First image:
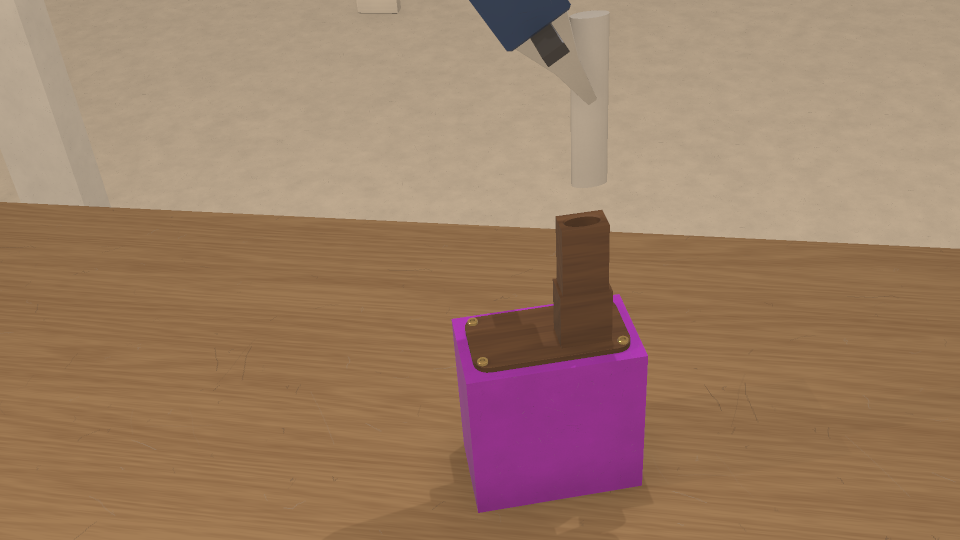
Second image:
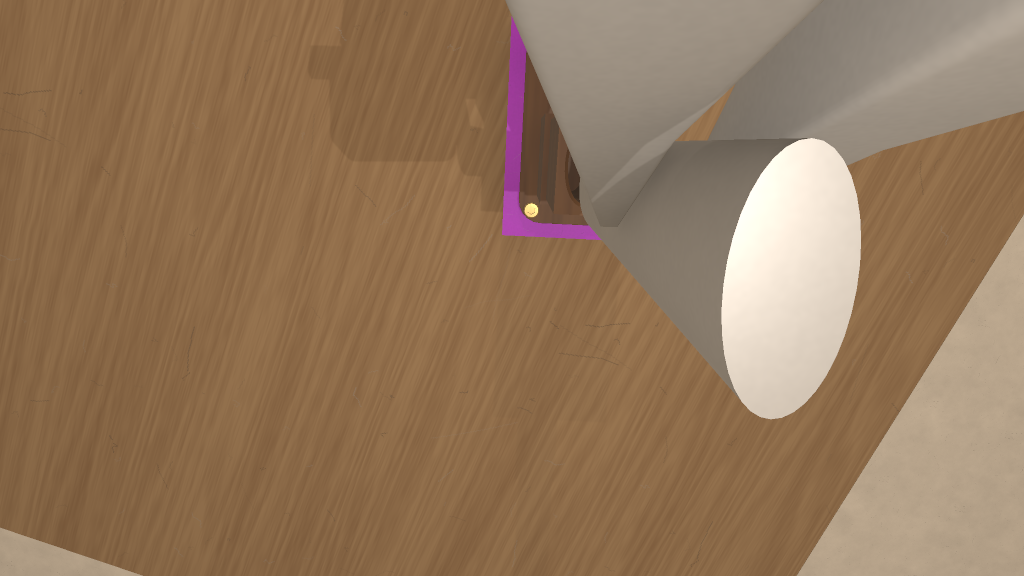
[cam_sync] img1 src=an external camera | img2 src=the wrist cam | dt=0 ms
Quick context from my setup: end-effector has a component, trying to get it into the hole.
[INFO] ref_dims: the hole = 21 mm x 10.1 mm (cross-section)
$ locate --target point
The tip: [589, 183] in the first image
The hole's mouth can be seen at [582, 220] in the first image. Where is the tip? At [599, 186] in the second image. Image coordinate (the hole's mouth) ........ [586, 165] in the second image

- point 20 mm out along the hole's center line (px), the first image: [582, 190]
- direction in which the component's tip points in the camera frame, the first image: [0.06, 0.81, 0.58]
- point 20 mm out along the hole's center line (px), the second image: [596, 168]
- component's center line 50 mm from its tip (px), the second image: [645, 211]
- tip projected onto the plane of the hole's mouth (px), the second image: [587, 180]
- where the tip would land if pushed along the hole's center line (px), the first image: [589, 219]
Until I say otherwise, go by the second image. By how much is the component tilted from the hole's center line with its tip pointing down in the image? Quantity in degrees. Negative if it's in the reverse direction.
0
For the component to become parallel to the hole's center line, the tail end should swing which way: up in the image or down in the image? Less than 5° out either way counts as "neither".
neither
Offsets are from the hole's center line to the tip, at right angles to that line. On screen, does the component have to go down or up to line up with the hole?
Up
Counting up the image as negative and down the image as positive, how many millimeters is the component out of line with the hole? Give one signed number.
+4.0 mm
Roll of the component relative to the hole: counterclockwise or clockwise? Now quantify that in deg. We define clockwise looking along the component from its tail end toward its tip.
counterclockwise, 1°
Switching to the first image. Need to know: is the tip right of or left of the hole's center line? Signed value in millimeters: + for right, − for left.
3.8
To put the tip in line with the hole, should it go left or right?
left
